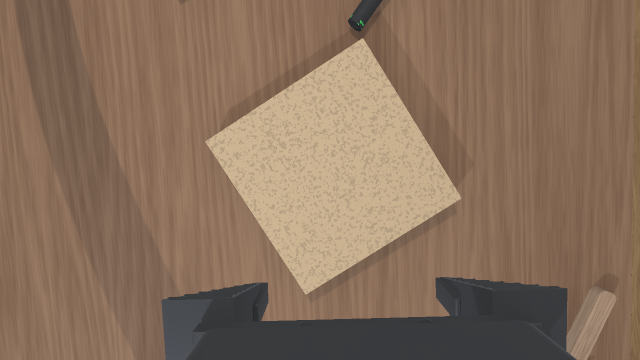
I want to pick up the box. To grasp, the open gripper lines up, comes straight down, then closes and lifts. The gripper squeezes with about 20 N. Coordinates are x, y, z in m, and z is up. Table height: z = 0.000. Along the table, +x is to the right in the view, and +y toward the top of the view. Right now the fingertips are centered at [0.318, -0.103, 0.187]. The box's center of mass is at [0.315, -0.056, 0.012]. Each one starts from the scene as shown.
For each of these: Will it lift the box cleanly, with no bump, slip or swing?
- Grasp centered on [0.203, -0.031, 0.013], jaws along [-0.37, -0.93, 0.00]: No.
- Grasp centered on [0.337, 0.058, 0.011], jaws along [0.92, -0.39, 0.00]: No.
